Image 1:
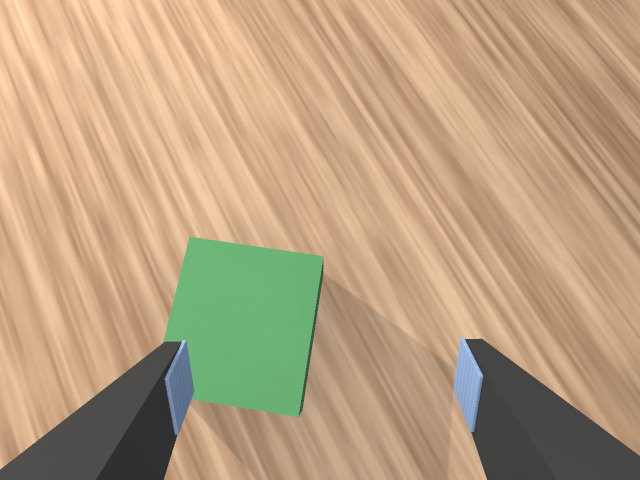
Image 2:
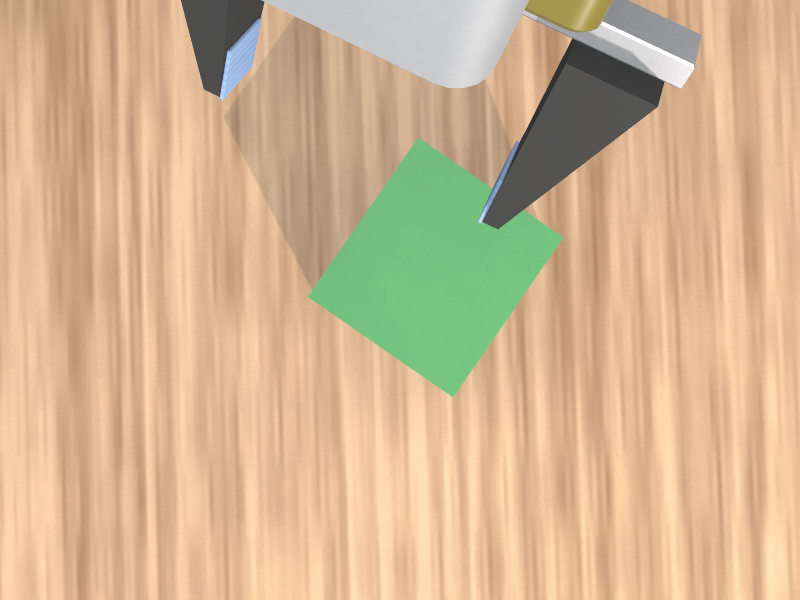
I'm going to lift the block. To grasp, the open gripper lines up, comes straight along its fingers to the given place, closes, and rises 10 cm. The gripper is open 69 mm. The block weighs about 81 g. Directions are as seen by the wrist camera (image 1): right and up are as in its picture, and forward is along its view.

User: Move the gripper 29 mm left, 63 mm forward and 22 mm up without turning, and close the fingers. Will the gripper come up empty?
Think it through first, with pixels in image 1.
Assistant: Open fingertips: (164, 267) and (335, 265)
Their height above the table: 21 mm
Way in: clear.
The fingers overlap it by 17 mm from their tips.
Width at the pads: 55 mm
Once gripped, the pads press on it head-on.
Weight: about 81 g
Center of mass: (247, 325)
The pads can hold that.
Answer: No.
